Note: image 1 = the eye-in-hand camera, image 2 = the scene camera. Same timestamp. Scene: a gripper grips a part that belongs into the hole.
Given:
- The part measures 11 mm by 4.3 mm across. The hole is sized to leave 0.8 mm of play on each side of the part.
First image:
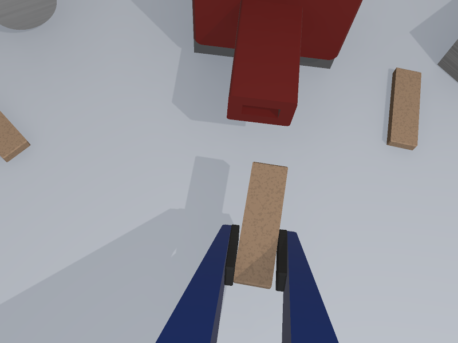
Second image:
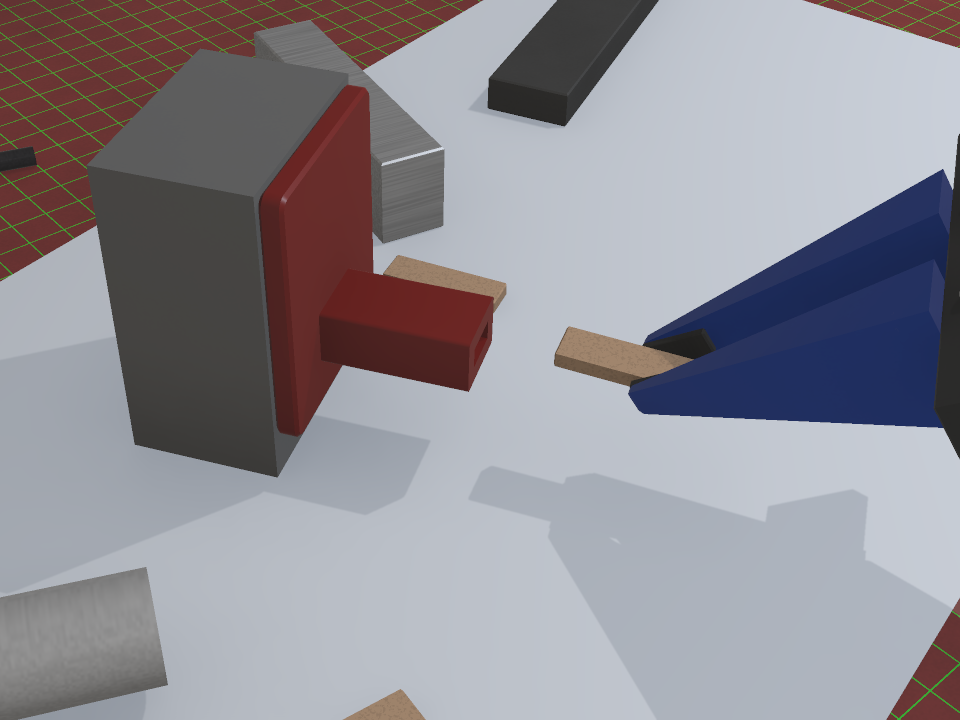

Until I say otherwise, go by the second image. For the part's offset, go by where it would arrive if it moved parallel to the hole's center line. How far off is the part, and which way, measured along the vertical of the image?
3.6 mm toward the top

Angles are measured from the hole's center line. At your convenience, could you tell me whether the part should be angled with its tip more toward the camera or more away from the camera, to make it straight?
Toward

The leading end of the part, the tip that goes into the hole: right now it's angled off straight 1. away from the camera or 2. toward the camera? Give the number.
1

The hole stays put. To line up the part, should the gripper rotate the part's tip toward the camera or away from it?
Rotate the tip 1.8° toward the camera.

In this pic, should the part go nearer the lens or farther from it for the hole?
Nearer

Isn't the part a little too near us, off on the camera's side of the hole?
No

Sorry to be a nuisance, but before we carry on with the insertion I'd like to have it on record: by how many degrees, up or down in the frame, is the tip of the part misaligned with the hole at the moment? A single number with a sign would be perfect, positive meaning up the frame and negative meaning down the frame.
+3.7°
